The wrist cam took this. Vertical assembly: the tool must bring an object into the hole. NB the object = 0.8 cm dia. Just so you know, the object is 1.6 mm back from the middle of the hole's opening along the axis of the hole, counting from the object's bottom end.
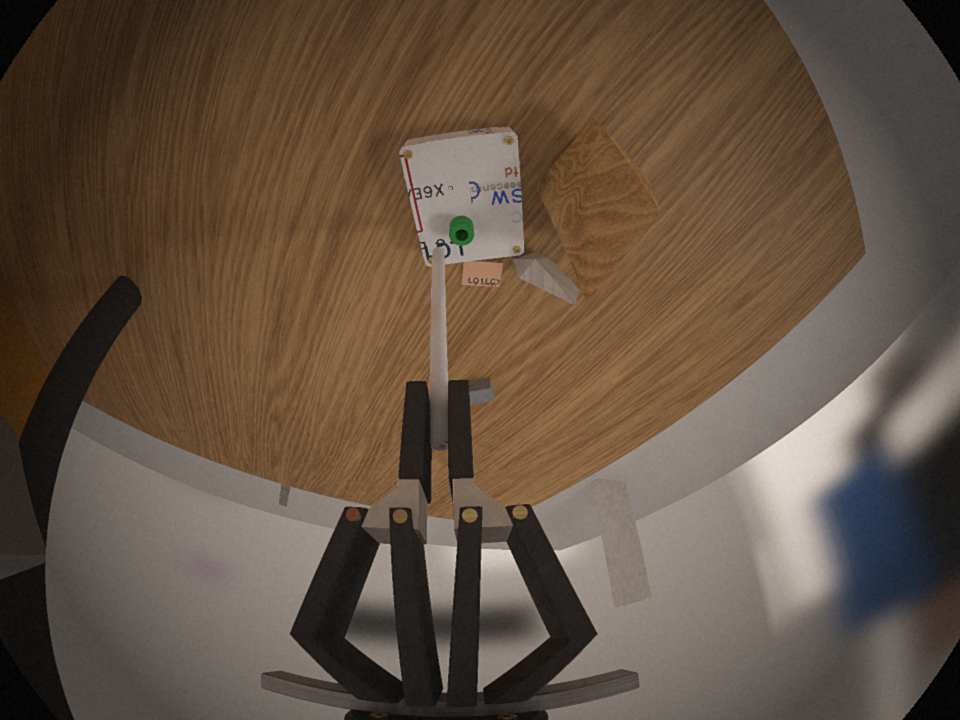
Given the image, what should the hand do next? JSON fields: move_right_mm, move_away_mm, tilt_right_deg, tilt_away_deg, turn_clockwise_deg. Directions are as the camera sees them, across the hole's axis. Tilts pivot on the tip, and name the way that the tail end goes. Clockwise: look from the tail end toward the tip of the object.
{"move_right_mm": 14.8, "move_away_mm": -12.2, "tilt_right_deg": -2, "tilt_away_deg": -2, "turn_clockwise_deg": 0}
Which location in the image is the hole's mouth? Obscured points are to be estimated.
(461,235)
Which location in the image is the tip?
(438,251)
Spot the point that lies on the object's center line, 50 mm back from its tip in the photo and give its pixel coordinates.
(438,298)
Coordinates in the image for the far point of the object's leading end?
(438,257)
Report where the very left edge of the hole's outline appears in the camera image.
(454,235)
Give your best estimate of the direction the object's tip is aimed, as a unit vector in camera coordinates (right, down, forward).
[-0.09, -0.75, 0.65]
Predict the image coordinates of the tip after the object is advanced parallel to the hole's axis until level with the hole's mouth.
(438,250)
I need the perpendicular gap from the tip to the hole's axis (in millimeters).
19.2 mm
